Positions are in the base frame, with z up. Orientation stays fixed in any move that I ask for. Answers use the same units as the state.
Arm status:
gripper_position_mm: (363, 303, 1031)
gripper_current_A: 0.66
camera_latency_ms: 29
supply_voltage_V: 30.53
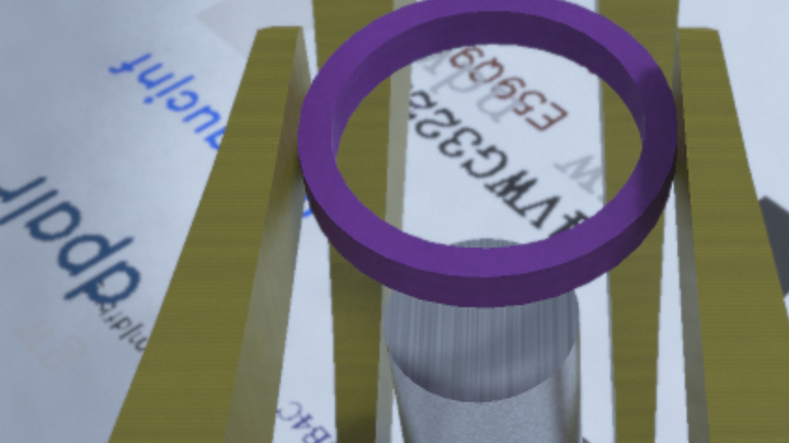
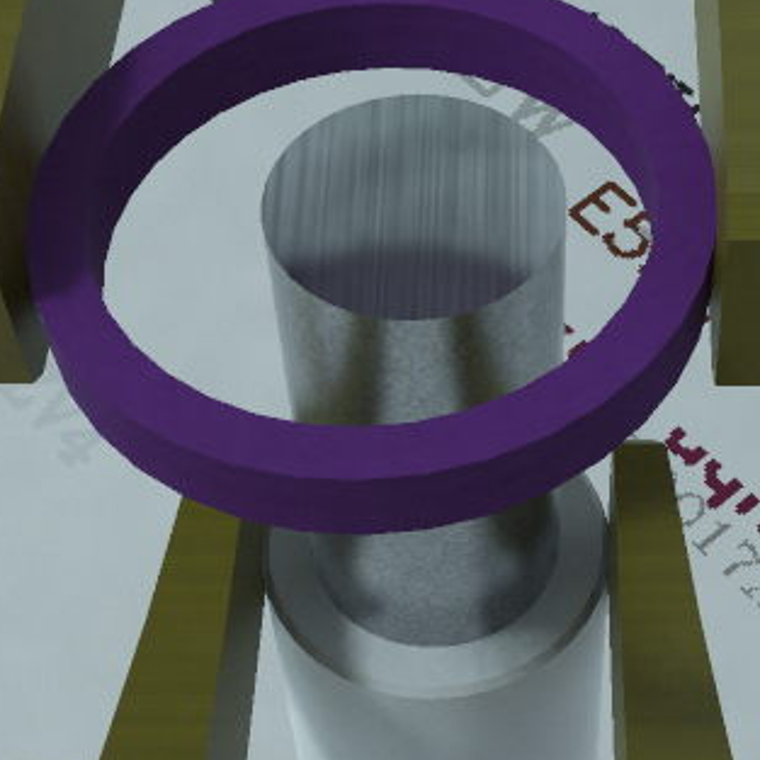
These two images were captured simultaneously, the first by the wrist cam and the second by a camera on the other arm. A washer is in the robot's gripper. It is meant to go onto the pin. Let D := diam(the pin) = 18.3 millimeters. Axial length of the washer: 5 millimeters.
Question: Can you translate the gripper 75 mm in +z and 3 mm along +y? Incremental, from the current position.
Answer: (0, 3, 75)
